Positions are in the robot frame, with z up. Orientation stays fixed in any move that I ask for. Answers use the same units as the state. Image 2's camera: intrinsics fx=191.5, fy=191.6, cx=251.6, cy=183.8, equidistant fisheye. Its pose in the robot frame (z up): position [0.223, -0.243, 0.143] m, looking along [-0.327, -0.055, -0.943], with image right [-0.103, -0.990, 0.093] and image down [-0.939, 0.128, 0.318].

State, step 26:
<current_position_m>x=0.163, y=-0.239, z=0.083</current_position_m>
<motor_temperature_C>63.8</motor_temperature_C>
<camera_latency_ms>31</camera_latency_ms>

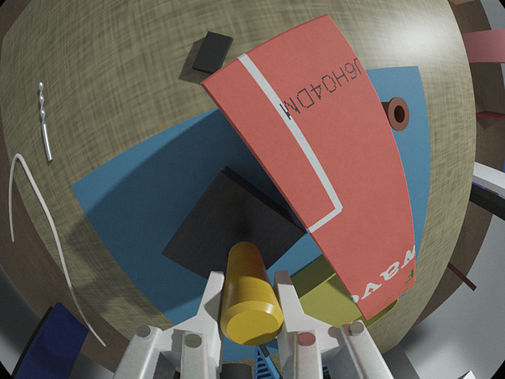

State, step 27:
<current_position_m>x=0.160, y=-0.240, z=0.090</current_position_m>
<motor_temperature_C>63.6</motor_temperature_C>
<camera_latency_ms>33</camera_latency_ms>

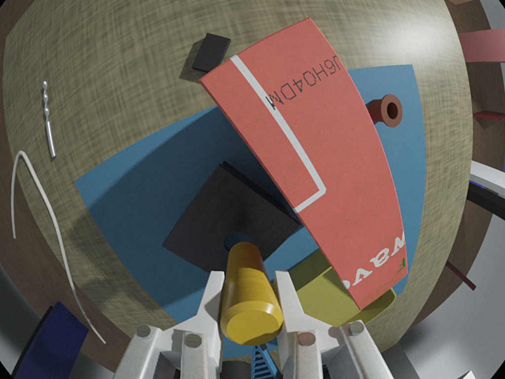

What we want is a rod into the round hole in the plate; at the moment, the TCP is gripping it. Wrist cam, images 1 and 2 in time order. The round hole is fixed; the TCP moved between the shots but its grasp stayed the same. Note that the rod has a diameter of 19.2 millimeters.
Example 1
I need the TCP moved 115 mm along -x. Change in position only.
x=-0.115, y=0.000, z=0.000

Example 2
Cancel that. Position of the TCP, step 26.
x=0.163, y=-0.239, z=0.083
